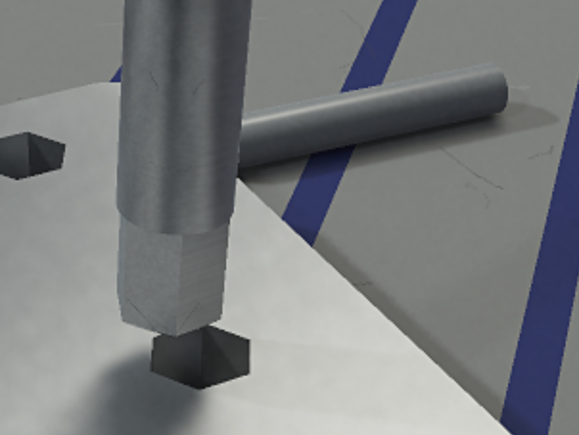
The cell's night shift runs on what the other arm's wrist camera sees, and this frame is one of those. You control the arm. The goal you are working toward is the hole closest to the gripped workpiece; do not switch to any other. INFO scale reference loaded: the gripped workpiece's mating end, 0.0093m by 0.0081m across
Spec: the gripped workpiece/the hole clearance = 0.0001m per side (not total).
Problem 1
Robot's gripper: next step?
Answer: Swing the gripped workpiece's top 3° left, pivoting on its bottom. Turn it 9° clockwise, as seen from its top. Move the gripped workpiece 3 mm right and 1 mm away from the camera. Then slide it straight in.
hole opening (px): (200, 355)
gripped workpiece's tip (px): (168, 309)
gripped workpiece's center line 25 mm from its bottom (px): (186, 28)
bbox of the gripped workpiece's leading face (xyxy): [124, 284, 212, 336]
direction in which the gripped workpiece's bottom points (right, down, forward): [-0.06, 0.83, 0.56]
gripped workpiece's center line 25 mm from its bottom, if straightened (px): (169, 31)
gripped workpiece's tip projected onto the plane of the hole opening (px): (168, 359)
